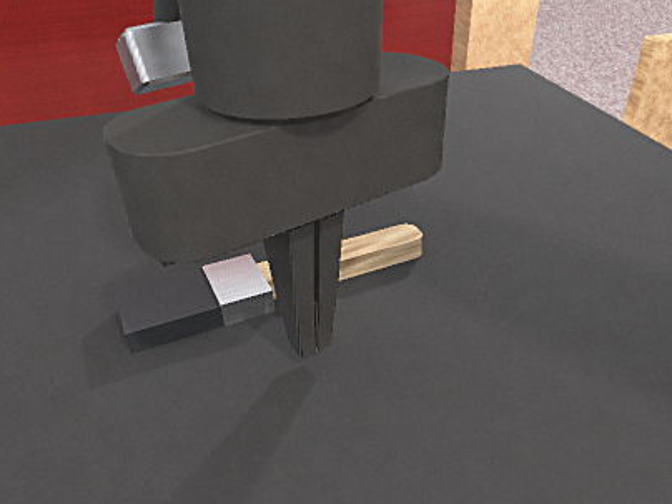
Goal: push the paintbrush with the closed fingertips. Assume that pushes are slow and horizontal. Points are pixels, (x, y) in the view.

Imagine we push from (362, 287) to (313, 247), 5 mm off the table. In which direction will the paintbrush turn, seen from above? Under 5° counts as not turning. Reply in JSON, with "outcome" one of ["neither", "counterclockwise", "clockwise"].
{"outcome": "counterclockwise"}
